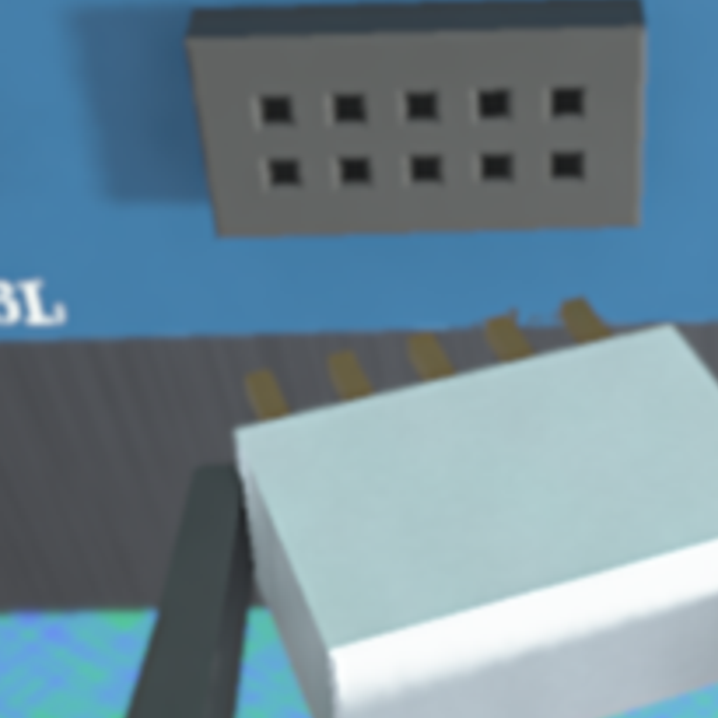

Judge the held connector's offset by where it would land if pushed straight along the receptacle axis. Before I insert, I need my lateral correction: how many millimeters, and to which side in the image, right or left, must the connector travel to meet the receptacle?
1 mm, left
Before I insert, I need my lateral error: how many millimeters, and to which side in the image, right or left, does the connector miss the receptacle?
1 mm, right
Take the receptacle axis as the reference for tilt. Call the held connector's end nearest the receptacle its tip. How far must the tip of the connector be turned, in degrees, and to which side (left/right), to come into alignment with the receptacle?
20.7 degrees, right
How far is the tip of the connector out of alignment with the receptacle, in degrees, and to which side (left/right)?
20.7 degrees, left
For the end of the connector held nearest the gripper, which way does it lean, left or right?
right
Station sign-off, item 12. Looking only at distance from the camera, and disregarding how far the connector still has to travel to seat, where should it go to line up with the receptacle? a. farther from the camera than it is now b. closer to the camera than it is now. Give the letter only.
b
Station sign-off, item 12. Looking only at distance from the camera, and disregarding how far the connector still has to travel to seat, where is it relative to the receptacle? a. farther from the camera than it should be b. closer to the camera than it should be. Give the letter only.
a
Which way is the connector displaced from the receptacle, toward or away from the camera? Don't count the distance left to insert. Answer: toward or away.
away
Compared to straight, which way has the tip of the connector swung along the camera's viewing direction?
Away from the camera
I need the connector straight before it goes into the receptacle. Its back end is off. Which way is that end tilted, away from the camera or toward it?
Toward the camera.
